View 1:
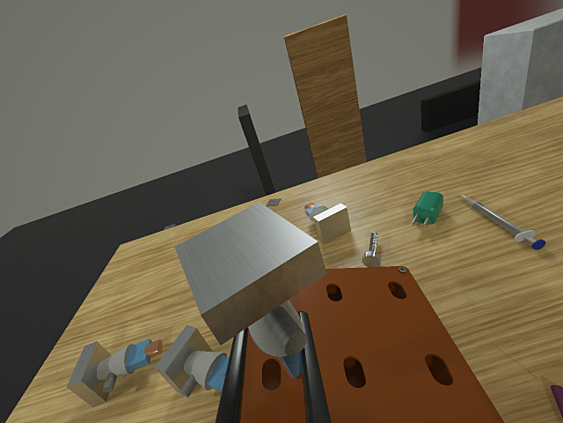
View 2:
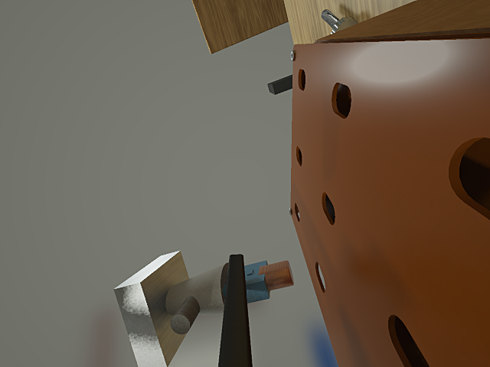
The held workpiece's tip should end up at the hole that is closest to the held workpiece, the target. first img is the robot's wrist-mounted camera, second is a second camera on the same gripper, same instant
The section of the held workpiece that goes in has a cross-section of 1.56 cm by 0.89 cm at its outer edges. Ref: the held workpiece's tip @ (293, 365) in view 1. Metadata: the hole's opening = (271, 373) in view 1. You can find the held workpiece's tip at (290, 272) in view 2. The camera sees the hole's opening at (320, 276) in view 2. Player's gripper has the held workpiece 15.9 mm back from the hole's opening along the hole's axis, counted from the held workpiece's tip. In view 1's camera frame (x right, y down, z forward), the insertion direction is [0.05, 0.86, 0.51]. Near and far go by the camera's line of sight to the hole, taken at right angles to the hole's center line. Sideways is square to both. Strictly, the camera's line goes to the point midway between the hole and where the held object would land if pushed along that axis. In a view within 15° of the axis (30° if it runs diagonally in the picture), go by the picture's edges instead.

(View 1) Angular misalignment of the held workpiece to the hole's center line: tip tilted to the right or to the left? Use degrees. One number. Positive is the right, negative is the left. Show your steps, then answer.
Tip at (293, 365)
50 mm back along its center line: (259, 293)
If it were straight, that would be at (291, 289)
The difference has a component of 32.2 px to the left
At about 2.59 px/mm, that's 32.2 / 2.59 = 12.4 mm
Its tail end leans asin(12.4 / 50) = 14° that way, so its tip points to the right
So: 14

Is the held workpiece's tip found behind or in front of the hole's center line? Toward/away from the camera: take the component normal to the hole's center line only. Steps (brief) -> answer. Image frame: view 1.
View 1: tip at (293, 365), hole at (271, 373)
View 2: tip at (290, 272), hole at (320, 276)
Let g be the gap along the axis, d the offset away from view 1's camera, and s the offset to the right in view 1
s ≈ 11.3 mm
In view 1 it looks 2.3 mm out along the axis: 0.49 g + 0.87 d - 0.06 s = 2.3
In view 2 it looks 12.6 mm out along the axis: 0.97 g + 0.15 d - 0.18 s = 12.6
Solving: g = 15.9 mm, d = -5.6 mm
So: in front

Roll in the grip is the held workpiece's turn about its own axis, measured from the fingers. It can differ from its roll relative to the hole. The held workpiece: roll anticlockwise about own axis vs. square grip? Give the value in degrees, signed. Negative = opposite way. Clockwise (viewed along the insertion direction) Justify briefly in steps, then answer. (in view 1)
Across its tip, its midline runs from (286, 370) to (300, 359)
Square in the fingers, that would run from (285, 366) to (302, 363)
So it's rolled about 29° anticlockwise
So: 29

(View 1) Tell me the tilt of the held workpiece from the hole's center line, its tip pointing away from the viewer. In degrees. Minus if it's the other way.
-1

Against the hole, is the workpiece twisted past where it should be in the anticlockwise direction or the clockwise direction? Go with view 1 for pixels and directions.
anticlockwise

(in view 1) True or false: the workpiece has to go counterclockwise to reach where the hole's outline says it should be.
False.
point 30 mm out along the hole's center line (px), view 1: (268, 337)
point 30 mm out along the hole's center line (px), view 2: (261, 280)
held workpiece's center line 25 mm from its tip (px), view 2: (240, 283)
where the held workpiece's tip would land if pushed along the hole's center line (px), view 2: (325, 269)
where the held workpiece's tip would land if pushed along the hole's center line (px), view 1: (294, 383)

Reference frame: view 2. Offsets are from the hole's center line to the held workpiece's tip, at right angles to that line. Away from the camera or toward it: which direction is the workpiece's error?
Toward the camera.

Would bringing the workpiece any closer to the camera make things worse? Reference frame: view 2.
Yes
